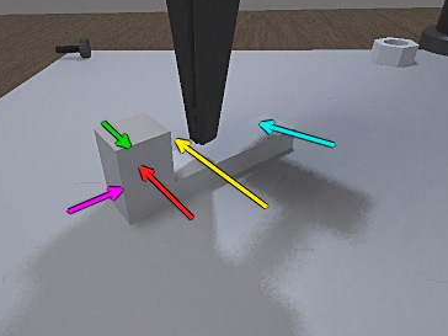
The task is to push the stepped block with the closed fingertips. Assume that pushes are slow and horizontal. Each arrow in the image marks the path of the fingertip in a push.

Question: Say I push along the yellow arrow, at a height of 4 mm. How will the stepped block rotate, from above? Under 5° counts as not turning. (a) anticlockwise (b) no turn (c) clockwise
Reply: a
